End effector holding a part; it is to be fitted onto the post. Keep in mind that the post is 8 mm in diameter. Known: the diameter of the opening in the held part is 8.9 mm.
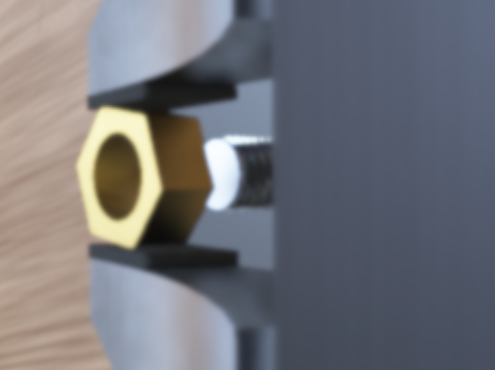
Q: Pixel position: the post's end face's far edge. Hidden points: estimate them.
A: [195, 174]

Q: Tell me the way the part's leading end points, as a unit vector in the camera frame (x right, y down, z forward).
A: [0.80, -0.01, 0.60]

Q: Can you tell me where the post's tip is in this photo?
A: [217, 174]

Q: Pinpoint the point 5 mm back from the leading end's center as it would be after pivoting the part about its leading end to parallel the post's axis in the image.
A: [132, 176]

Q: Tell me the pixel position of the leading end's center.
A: [172, 176]

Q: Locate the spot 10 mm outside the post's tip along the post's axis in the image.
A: [139, 175]

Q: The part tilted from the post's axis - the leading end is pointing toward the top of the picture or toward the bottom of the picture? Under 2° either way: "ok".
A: ok

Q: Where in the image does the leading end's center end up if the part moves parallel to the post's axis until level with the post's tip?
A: [229, 175]

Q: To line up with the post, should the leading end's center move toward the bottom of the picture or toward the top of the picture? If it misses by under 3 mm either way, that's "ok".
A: ok

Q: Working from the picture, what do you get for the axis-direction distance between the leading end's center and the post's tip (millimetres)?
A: 7.4 mm

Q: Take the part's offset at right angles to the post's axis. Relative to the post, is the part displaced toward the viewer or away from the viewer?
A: Toward the viewer

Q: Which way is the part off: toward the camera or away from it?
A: Toward the camera, 2.1 mm.

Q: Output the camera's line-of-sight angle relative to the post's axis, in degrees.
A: 51°

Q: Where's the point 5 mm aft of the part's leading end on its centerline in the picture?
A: [132, 176]
